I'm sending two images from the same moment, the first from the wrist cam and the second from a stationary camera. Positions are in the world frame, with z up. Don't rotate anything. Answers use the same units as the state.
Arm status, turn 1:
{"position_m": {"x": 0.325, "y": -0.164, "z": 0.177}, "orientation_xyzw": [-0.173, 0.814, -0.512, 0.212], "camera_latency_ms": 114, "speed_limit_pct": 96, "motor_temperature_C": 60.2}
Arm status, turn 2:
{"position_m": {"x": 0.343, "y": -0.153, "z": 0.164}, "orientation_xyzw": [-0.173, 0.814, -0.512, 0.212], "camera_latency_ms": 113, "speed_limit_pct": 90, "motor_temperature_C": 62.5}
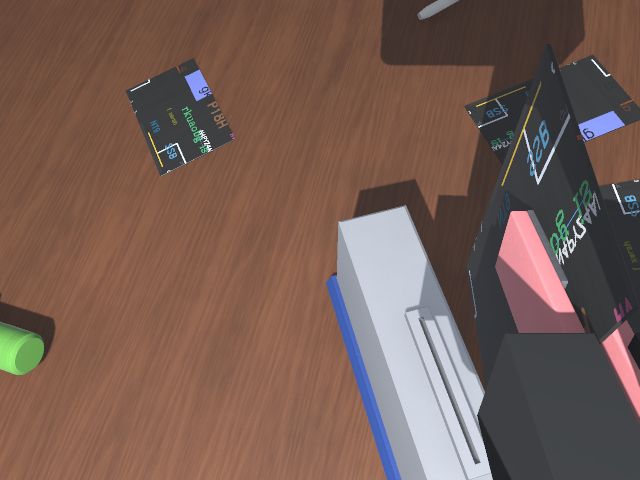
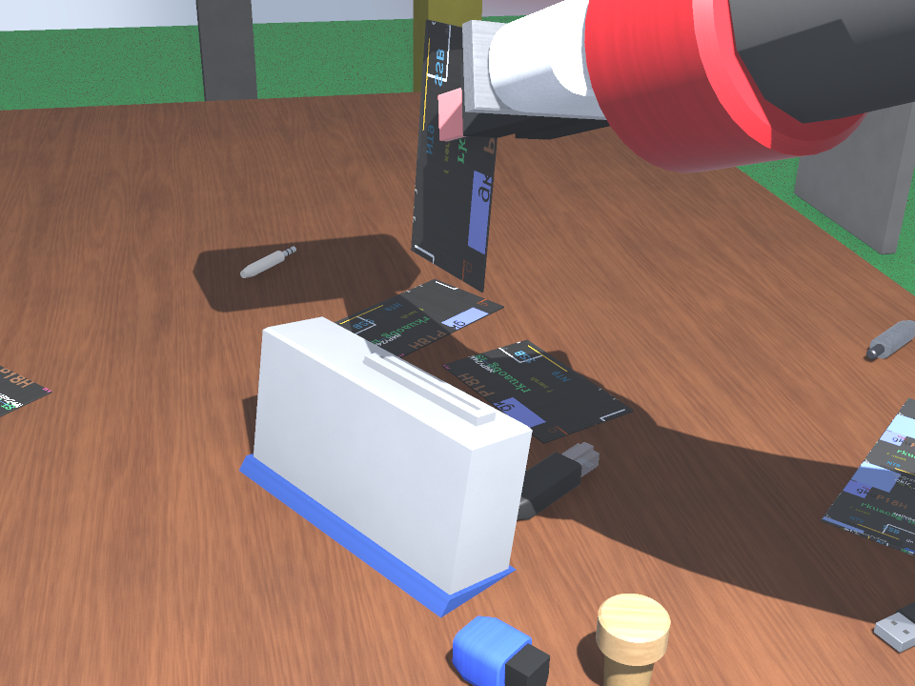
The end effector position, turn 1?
{"x": 0.325, "y": -0.164, "z": 0.177}

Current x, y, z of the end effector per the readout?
{"x": 0.343, "y": -0.153, "z": 0.164}

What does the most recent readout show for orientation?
[-0.173, 0.814, -0.512, 0.212]

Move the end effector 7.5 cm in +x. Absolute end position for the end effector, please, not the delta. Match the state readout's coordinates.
{"x": 0.418, "y": -0.153, "z": 0.164}
